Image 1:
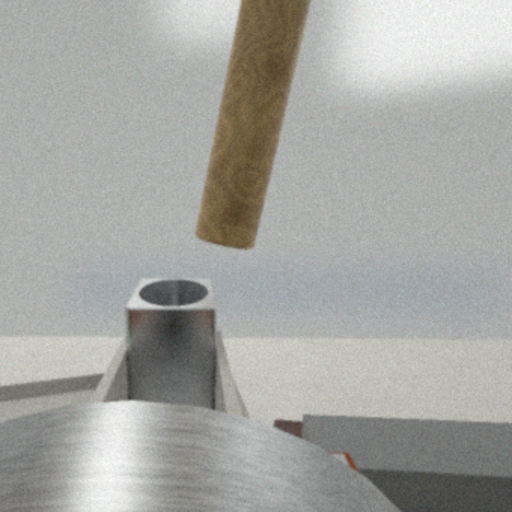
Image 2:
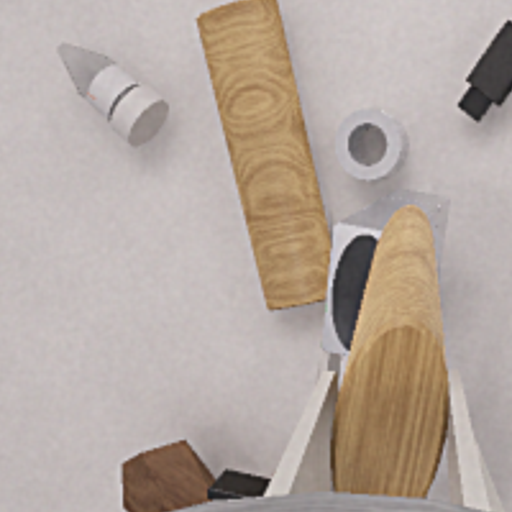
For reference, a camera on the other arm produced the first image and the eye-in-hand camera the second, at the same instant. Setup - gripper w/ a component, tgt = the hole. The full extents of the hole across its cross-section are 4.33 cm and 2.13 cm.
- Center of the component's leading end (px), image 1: [223, 242]
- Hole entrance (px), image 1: [173, 291]
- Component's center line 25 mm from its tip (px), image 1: [240, 162]
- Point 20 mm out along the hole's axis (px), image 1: [173, 223]
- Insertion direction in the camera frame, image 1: [0.00, 0.95, 0.33]
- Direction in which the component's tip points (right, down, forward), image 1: [-0.19, 0.94, 0.29]
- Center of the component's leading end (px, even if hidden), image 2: [402, 269]
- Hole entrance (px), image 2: [360, 295]
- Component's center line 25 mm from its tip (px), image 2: [401, 285]
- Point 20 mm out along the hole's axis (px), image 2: [345, 309]
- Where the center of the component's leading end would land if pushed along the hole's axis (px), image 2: [410, 261]
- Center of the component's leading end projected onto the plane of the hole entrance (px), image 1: [222, 282]

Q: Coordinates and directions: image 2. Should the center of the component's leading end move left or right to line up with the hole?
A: Left

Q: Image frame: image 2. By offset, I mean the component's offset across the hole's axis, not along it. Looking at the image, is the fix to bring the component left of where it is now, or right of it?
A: The fix is to bring it left.

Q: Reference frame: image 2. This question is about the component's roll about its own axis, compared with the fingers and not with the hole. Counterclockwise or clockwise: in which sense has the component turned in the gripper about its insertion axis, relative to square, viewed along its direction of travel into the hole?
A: Clockwise

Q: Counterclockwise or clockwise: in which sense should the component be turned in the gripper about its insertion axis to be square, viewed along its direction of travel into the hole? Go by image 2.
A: Counterclockwise

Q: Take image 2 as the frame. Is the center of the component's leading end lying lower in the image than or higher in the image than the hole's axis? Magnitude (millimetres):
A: 12.7 mm higher

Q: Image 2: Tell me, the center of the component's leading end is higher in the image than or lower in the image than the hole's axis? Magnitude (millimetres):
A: 12.7 mm higher

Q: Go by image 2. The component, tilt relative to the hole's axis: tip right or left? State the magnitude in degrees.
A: 11 degrees left

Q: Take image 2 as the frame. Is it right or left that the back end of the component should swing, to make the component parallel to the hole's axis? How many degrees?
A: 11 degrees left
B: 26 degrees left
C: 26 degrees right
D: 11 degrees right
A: A
